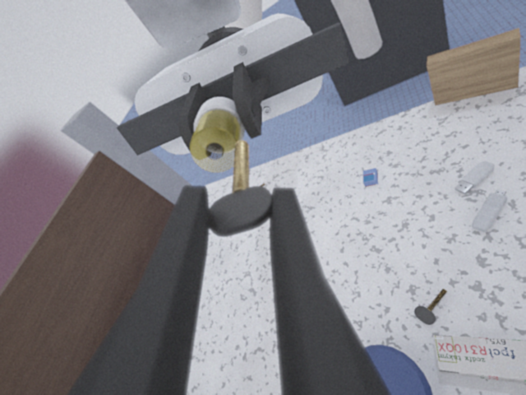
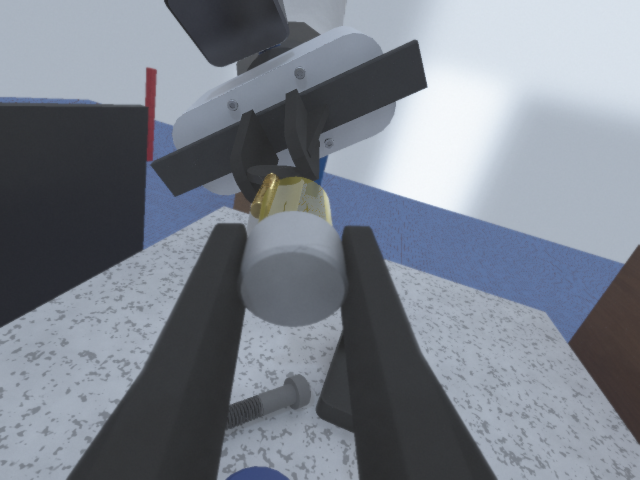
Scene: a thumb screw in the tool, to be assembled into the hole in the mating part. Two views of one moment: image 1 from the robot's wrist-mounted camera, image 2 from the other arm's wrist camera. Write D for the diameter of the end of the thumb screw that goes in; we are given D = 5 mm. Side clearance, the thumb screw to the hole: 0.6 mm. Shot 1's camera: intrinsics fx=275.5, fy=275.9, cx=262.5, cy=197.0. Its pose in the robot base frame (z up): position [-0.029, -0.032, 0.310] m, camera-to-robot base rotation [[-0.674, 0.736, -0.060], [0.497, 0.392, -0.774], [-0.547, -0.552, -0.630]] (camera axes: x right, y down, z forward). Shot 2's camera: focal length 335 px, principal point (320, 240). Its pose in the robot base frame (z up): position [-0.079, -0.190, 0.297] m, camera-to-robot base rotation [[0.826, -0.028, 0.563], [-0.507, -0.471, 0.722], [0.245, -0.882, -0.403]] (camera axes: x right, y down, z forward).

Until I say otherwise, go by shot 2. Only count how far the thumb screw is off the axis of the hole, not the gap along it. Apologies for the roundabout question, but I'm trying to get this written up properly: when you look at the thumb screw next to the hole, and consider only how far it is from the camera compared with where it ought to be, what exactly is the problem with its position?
It's too far from the camera

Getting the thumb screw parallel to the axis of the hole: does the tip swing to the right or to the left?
Right

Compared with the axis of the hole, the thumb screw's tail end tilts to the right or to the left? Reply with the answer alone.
Right

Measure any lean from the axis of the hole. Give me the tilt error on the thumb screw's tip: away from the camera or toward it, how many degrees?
Toward the camera, 6°

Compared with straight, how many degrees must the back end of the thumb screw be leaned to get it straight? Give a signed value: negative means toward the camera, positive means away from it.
-6°
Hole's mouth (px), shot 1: (214, 151)
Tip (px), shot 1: (242, 146)
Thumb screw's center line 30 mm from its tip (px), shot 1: (240, 208)
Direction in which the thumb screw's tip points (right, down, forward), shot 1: [-0.04, -0.68, 0.73]
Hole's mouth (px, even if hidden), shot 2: (296, 207)
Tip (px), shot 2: (259, 211)
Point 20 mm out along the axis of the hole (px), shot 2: (297, 174)
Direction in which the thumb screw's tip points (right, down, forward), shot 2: [-0.01, 0.48, -0.88]
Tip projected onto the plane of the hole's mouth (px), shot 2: (259, 212)
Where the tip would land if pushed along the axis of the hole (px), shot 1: (242, 145)
